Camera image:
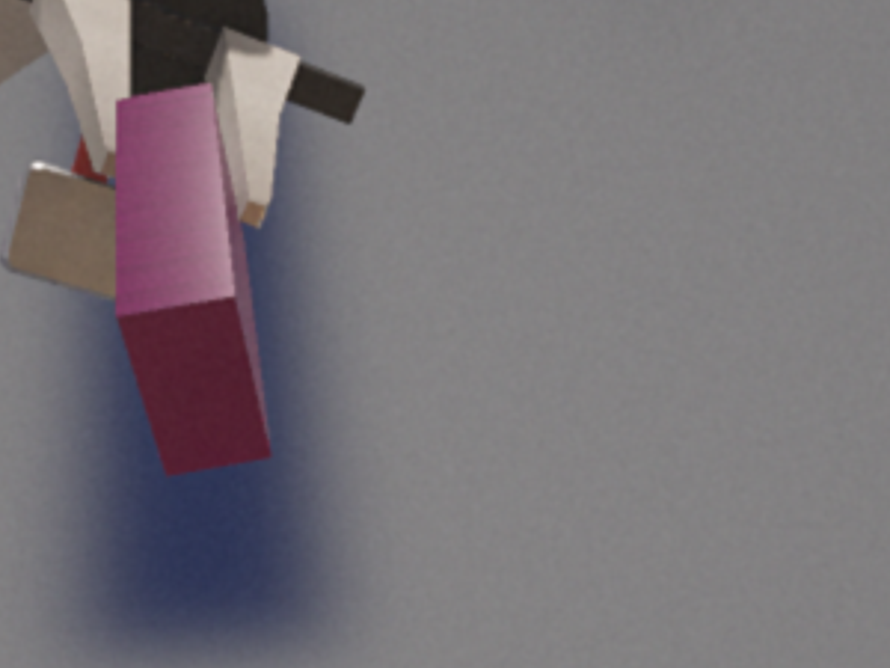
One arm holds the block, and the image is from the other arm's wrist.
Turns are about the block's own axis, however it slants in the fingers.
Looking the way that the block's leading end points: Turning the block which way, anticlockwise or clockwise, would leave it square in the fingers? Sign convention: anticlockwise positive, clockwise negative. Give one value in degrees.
32
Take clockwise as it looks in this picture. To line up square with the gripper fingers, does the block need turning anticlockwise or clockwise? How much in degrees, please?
32° clockwise
